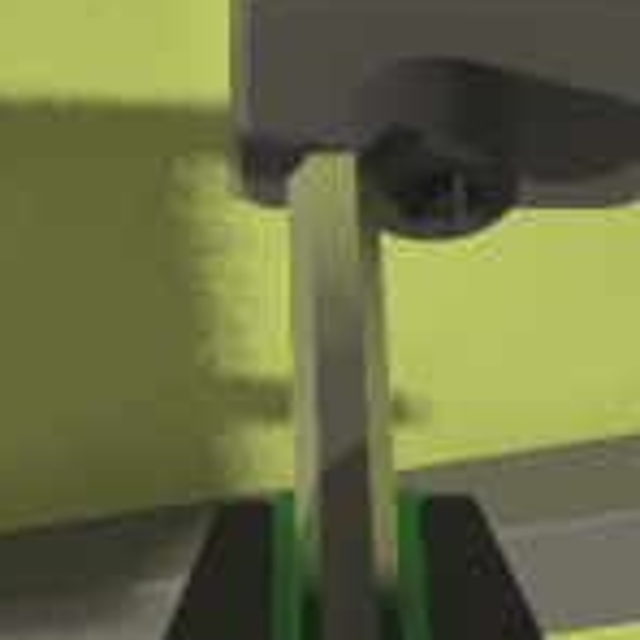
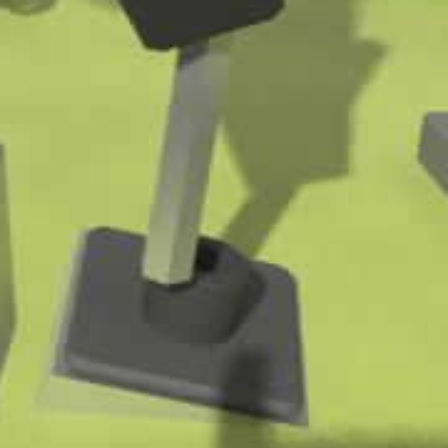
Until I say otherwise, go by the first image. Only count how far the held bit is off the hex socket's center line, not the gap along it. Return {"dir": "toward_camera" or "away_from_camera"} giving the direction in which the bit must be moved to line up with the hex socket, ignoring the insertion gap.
{"dir": "away_from_camera"}

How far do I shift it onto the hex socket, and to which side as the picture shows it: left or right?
9 mm to the right

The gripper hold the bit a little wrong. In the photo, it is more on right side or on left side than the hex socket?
Left side

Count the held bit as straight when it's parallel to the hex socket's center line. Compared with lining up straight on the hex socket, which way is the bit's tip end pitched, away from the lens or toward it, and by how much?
Away from the lens, 5°

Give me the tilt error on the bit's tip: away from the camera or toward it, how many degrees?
Away from the camera, 5°

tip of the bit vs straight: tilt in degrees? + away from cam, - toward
+5°
